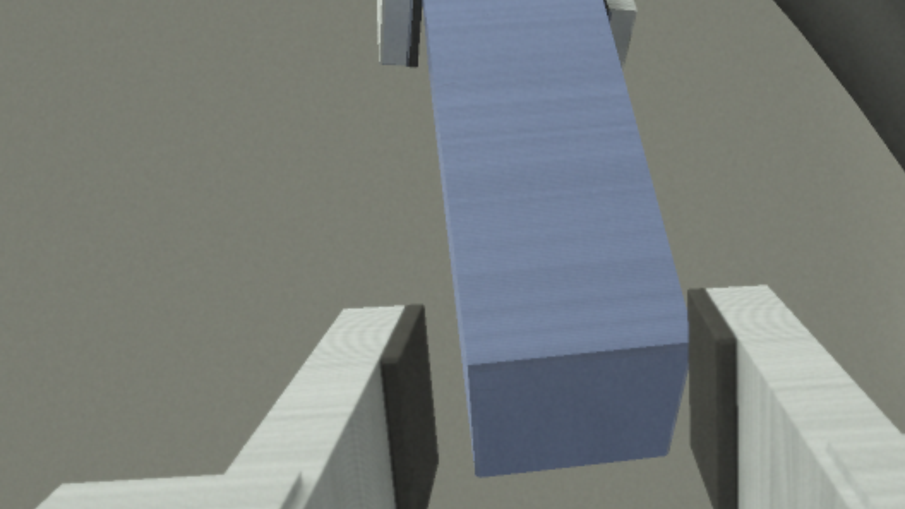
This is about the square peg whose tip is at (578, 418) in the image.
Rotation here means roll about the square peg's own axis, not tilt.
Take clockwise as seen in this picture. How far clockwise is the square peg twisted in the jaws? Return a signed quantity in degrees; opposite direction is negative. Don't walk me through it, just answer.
-8
